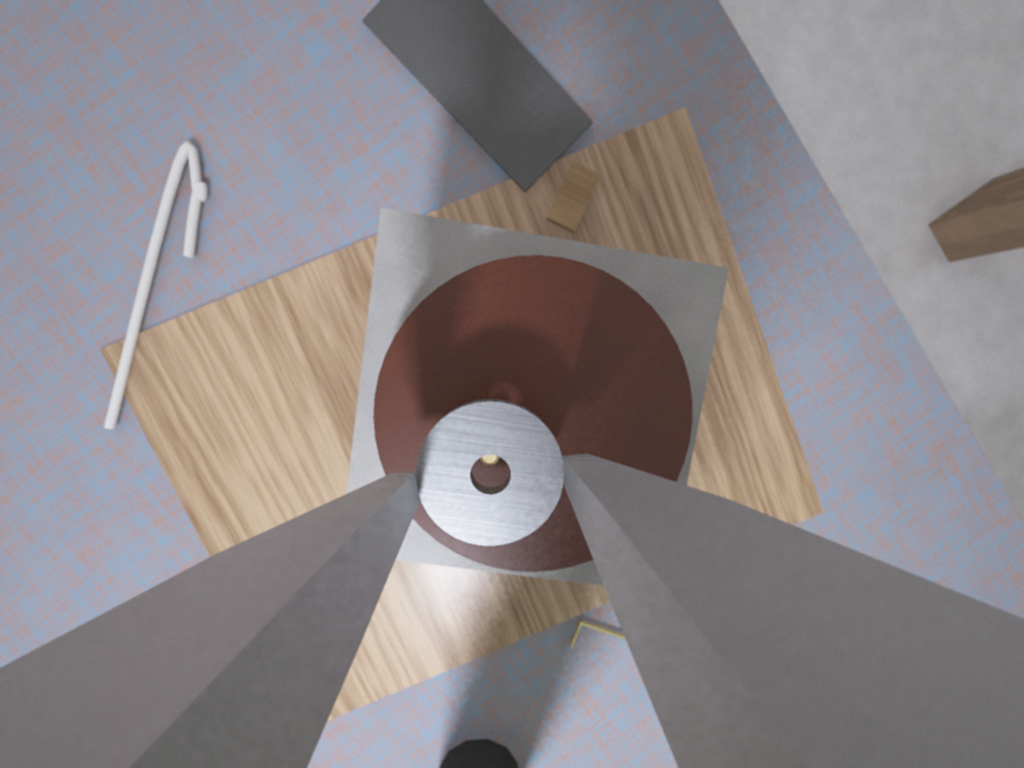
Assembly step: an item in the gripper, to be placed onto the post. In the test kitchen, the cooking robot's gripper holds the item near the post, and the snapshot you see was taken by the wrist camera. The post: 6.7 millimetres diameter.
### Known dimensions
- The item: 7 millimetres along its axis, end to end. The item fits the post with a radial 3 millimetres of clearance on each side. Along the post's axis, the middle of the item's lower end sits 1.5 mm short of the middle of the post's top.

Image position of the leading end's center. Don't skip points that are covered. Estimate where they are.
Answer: [491, 468]
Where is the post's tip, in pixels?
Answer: [489, 456]
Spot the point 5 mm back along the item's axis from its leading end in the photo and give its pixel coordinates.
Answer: [490, 473]
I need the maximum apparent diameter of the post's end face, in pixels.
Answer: 14 px
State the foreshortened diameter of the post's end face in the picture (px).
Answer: 14 px
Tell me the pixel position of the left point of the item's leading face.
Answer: [420, 462]
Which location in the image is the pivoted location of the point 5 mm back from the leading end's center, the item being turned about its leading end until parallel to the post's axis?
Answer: [490, 473]
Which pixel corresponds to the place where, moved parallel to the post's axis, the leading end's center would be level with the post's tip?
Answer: [491, 467]
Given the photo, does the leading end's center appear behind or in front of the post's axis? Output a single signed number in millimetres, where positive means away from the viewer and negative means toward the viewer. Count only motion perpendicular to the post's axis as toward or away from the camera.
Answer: 4
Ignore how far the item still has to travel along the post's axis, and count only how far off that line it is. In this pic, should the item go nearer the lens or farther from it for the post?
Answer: Nearer
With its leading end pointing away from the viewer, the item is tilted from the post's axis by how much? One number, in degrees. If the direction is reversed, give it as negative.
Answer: 0
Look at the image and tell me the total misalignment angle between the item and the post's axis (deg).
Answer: 0°
